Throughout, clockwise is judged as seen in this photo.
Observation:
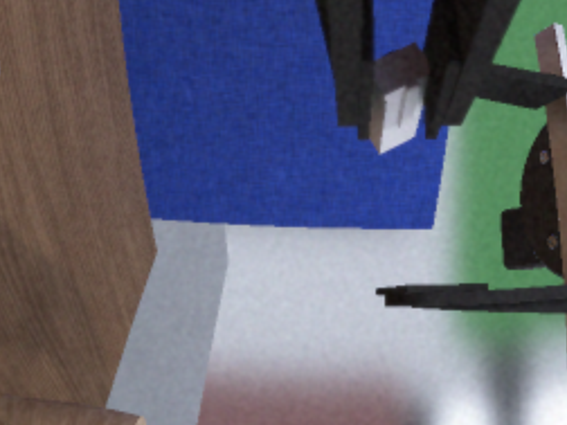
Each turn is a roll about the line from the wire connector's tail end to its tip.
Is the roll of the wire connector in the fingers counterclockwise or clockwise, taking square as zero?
counterclockwise
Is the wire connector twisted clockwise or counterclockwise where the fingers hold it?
counterclockwise
